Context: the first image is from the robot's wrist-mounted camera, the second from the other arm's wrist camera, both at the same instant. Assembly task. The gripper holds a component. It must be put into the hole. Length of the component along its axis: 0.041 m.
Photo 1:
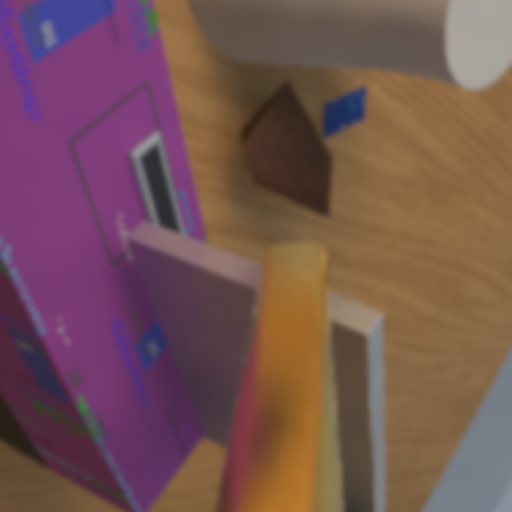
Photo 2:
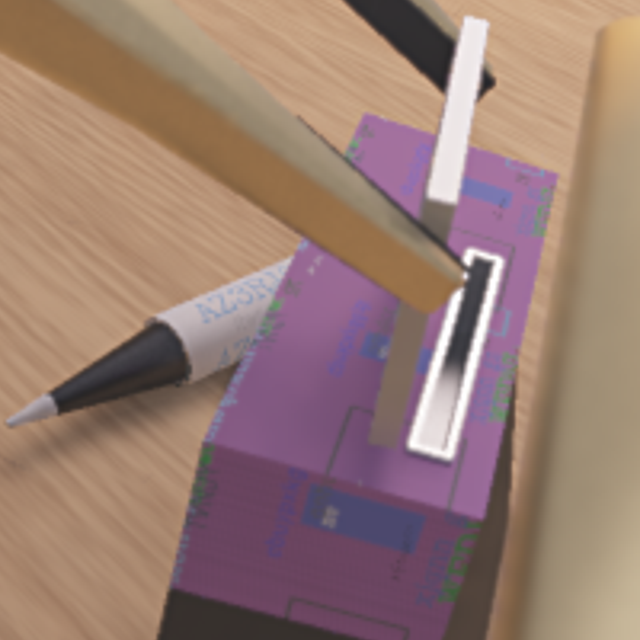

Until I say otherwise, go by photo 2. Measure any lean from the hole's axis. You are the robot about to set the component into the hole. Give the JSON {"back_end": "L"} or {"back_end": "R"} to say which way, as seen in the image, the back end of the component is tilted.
{"back_end": "L"}
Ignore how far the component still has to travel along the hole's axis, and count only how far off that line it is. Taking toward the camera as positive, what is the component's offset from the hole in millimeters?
6.2 mm
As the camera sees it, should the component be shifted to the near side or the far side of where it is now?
the far side
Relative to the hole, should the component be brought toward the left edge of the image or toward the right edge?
It should be brought toward the right edge.
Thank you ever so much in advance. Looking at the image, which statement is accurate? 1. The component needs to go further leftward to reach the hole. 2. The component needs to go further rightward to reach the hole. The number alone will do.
2
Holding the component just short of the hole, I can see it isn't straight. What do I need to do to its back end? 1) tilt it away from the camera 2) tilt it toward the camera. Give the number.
1
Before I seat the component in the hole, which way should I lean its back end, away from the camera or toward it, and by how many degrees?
Away from the camera, by 2 degrees.
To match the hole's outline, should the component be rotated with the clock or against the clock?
with
